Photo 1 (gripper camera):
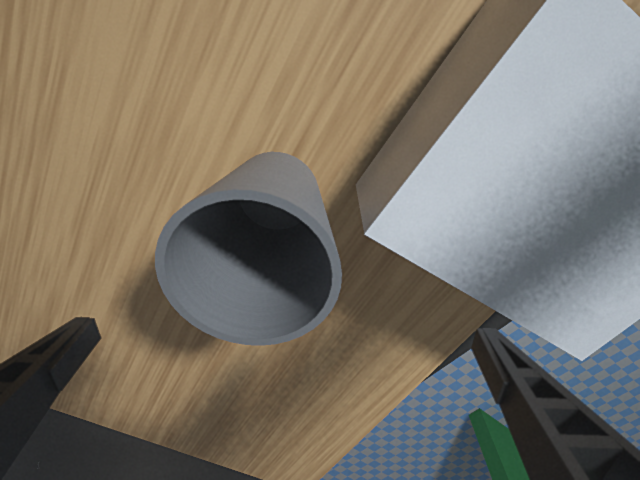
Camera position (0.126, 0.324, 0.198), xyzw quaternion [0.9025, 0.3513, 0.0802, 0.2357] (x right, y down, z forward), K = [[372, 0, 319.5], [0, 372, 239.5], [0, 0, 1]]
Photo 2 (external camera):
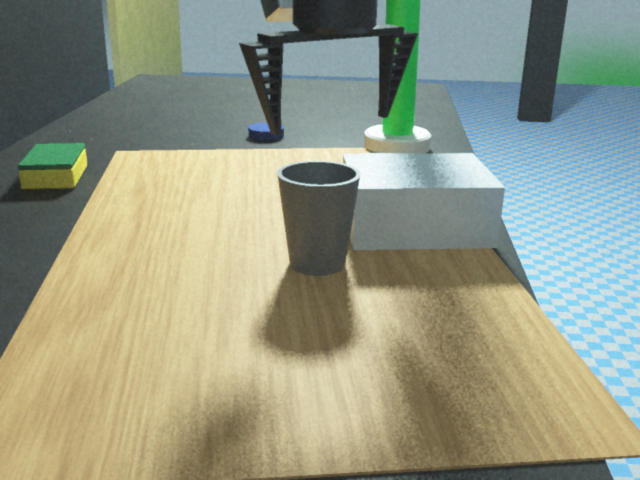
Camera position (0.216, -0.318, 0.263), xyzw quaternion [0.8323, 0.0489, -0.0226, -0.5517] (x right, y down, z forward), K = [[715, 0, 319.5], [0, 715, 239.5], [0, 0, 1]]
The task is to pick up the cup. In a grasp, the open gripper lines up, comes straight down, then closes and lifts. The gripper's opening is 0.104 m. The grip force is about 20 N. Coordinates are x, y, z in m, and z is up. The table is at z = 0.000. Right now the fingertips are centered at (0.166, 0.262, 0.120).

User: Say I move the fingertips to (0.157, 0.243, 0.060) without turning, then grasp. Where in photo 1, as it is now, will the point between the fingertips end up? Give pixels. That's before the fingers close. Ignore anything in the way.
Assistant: (252, 249)

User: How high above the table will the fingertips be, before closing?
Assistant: 0.060 m

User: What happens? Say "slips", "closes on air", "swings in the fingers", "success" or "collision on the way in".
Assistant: success

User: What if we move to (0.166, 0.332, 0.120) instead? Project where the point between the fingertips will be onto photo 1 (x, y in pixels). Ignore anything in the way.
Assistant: (499, 147)

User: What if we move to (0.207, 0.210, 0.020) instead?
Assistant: (298, 299)
